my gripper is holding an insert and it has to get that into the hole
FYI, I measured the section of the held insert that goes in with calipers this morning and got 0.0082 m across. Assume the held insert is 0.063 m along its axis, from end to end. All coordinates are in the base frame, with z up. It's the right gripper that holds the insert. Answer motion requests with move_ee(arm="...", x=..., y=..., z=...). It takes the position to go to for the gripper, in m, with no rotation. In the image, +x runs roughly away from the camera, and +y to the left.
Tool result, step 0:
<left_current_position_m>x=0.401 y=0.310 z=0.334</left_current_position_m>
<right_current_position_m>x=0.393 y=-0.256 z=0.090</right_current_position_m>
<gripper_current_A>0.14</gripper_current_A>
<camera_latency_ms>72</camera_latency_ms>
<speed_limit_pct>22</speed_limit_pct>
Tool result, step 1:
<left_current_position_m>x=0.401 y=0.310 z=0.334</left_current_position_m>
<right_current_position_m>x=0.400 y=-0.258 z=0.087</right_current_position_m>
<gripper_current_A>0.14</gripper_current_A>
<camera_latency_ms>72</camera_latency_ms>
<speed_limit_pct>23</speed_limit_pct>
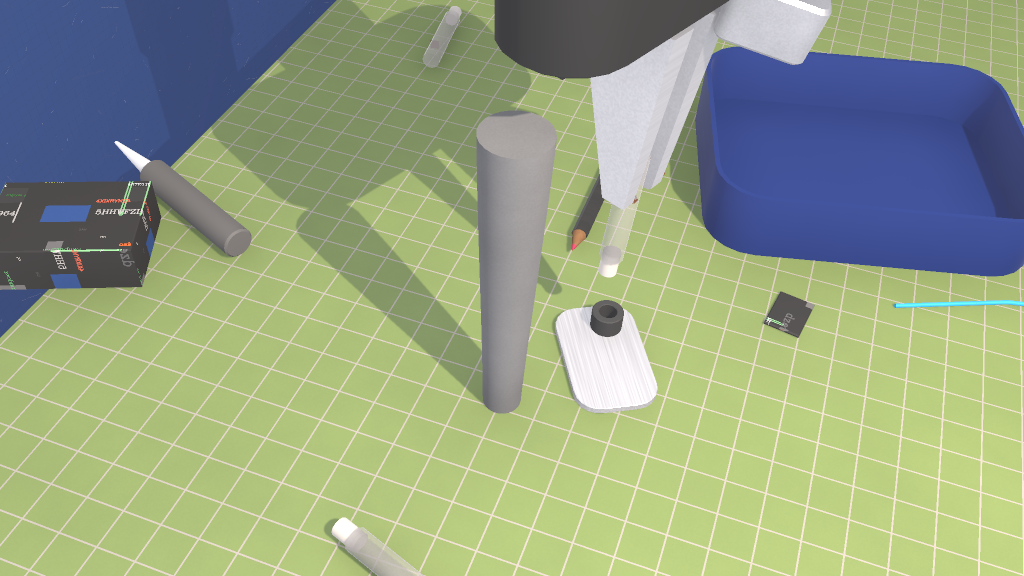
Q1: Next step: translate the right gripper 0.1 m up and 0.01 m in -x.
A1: move_ee(arm="right", x=0.390, y=-0.258, z=0.187)
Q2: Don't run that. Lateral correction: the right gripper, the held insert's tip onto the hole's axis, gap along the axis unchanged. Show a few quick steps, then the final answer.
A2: Now at x=0.400 y=-0.258 z=0.087
Move by x=0.004 y=-0.003 z=0.000
x: 0.400 + 0.004 = 0.404
y: -0.258 - 0.003 = -0.261
z: 0.087 + 0.000 = 0.087
So: move_ee(arm="right", x=0.404, y=-0.261, z=0.087)
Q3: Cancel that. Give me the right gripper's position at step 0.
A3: x=0.393 y=-0.256 z=0.090
